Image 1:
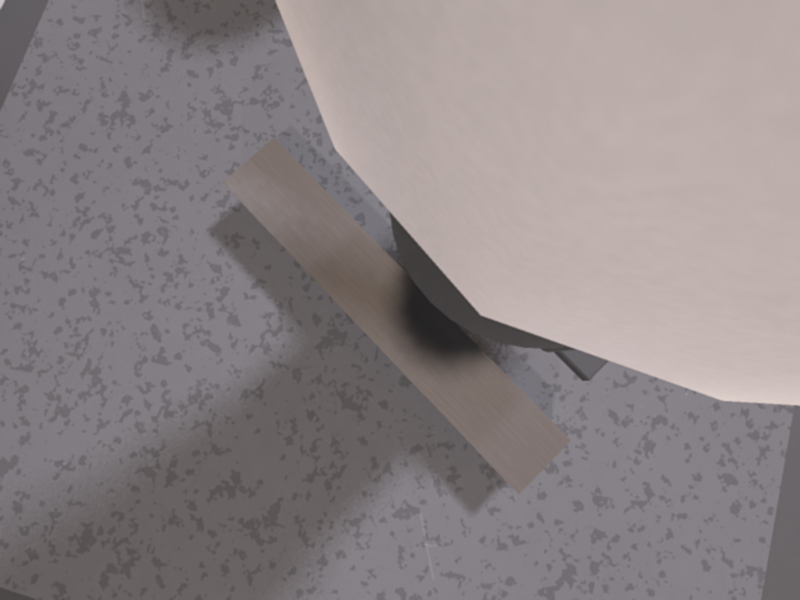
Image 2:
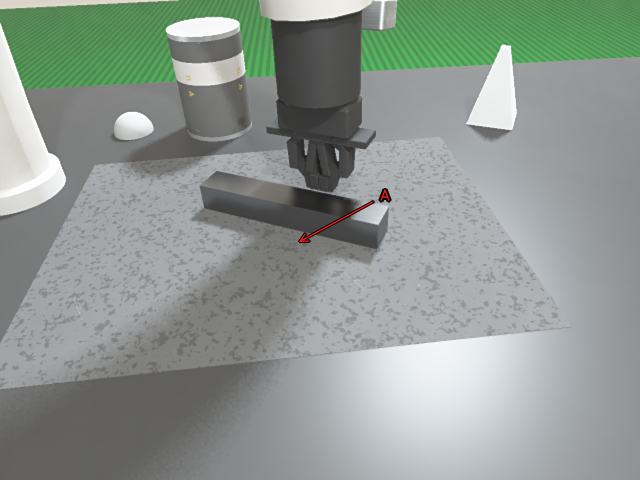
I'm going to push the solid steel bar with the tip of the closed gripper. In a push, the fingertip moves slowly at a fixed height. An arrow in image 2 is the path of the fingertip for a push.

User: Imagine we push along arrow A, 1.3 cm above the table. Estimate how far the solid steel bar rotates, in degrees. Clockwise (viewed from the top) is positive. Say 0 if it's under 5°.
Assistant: 42
